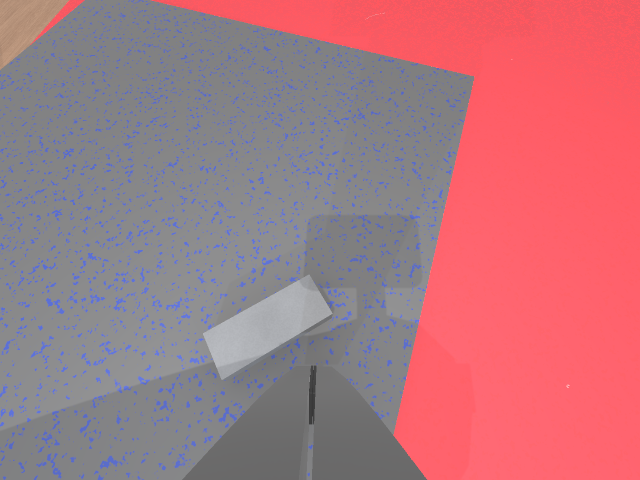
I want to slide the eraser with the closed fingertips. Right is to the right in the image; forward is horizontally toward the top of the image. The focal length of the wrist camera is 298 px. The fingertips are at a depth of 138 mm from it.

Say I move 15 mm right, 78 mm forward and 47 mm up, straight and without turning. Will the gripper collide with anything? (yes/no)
no
